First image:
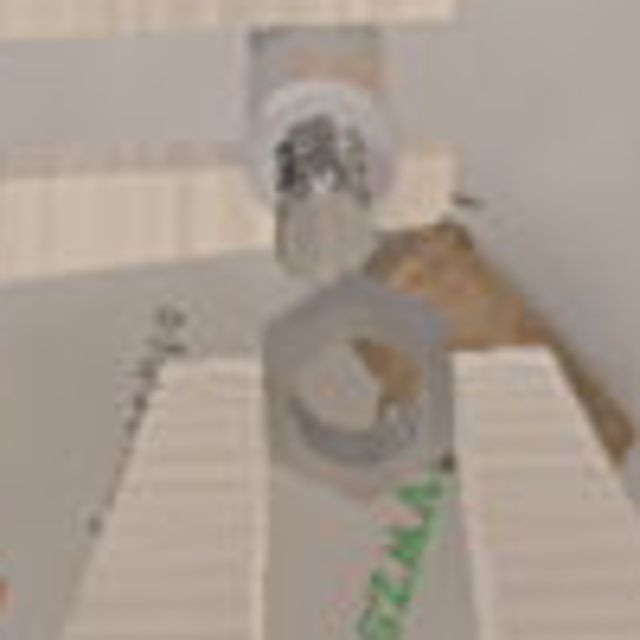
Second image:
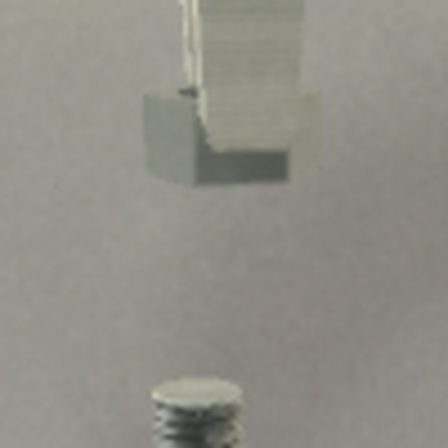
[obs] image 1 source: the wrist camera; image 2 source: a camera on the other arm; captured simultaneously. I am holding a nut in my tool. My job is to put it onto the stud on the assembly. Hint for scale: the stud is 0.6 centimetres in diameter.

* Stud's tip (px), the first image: (324, 238)
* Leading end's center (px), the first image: (356, 367)
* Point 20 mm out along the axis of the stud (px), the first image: (329, 367)
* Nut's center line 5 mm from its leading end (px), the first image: (359, 403)
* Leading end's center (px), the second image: (234, 174)
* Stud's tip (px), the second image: (197, 389)
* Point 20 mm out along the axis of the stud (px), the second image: (192, 72)
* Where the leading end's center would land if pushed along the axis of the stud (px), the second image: (235, 382)
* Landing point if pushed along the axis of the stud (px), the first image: (351, 280)
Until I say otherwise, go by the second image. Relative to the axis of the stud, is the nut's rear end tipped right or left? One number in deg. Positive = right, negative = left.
0
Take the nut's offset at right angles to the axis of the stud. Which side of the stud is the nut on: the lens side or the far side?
the far side
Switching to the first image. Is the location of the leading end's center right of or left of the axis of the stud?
Right
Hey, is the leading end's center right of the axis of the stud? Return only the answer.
Yes
